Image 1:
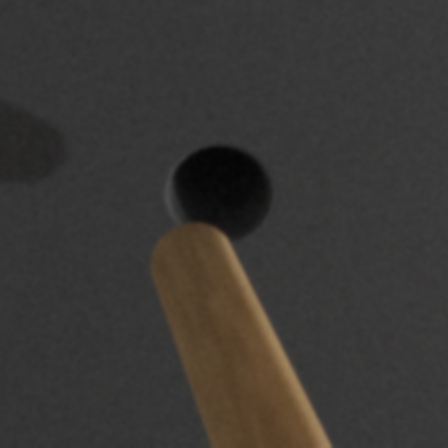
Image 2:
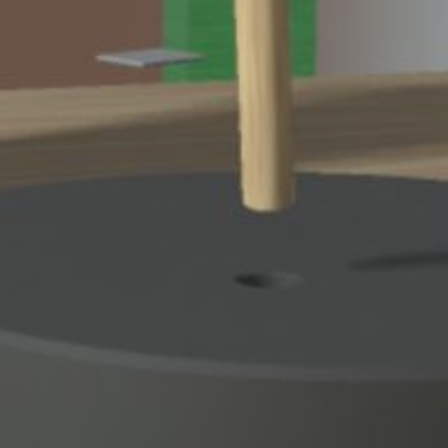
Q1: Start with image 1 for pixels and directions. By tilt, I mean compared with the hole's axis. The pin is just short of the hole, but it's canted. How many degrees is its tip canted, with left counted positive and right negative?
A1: +10.4°

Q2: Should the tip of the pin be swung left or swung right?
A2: It should be swung right.

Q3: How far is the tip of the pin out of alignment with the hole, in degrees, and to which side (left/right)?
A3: 10.4 degrees, left

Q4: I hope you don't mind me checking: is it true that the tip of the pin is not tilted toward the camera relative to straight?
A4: Yes

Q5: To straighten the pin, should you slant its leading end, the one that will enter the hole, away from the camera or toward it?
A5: toward

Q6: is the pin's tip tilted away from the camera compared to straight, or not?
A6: yes

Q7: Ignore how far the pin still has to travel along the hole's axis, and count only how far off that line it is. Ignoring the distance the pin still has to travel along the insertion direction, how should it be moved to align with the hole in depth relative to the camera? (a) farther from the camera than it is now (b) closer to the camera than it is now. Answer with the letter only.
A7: b

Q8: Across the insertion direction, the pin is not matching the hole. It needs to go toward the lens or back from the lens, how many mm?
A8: Toward the lens, 2 mm.

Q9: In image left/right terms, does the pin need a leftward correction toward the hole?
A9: No

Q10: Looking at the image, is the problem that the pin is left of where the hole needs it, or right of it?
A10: It's left of it.
